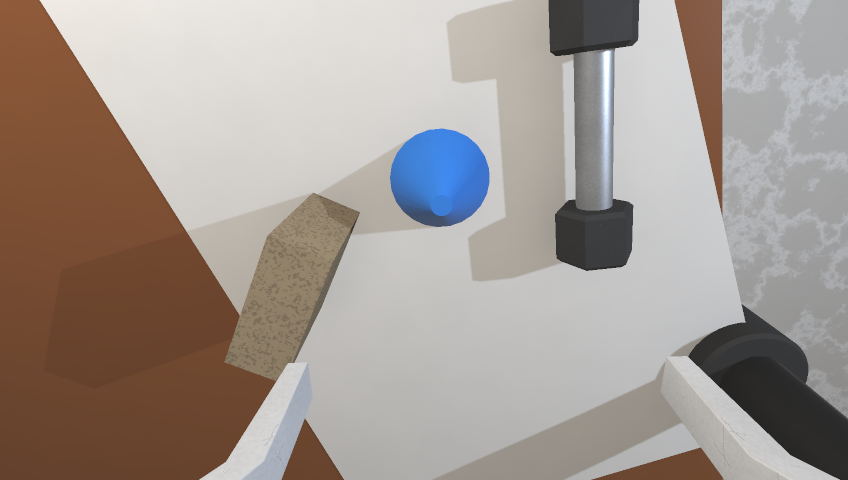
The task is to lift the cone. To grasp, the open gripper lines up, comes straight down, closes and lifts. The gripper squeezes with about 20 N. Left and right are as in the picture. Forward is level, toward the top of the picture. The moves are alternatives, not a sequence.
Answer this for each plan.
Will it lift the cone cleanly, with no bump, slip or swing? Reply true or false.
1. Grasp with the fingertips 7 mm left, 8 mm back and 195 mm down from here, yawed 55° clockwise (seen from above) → true
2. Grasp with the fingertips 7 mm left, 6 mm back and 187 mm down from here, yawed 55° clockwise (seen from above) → true
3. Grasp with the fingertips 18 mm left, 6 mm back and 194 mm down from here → true
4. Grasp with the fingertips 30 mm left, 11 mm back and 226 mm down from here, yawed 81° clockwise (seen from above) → false
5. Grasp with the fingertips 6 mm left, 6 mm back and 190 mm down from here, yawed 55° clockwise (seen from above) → true
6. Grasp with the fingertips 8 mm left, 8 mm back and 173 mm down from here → true
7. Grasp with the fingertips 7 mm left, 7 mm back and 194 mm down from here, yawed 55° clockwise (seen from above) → true
